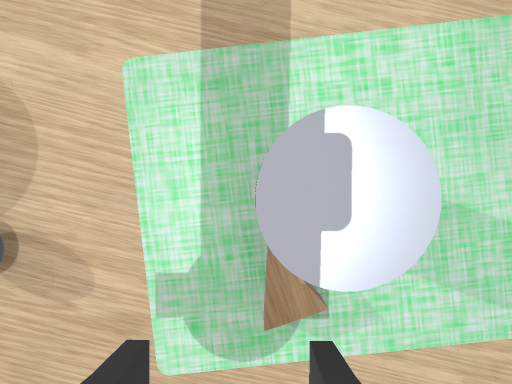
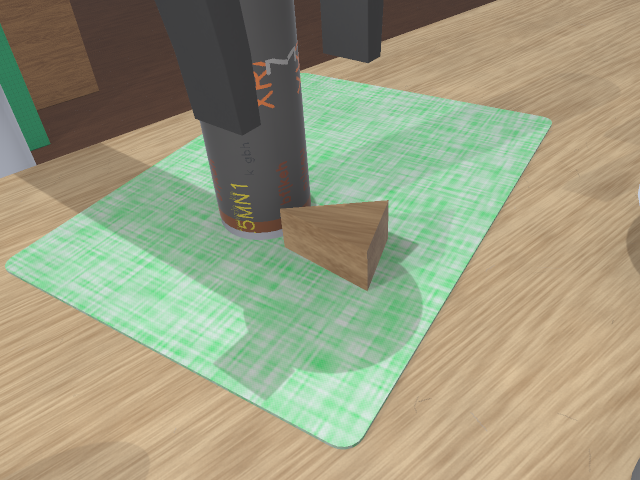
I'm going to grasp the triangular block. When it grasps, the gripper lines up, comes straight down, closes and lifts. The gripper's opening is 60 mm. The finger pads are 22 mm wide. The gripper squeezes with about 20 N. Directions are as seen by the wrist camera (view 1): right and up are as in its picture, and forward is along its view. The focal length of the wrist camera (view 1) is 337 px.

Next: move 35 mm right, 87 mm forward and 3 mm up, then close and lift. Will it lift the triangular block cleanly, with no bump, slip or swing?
Yes.
